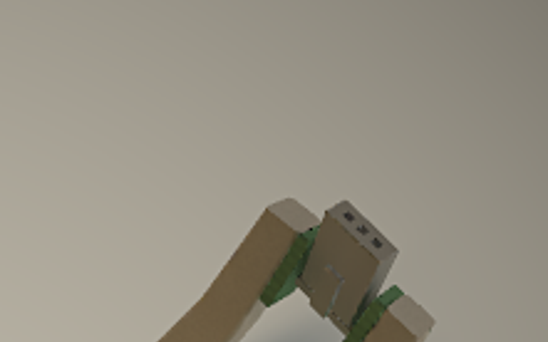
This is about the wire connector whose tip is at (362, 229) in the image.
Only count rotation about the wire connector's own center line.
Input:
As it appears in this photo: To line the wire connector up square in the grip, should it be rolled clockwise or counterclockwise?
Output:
Counterclockwise
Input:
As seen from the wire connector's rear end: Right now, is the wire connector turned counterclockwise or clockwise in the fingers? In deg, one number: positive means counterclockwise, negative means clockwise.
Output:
9
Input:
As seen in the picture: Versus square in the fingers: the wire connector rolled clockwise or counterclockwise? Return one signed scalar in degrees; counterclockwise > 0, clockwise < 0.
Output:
-9
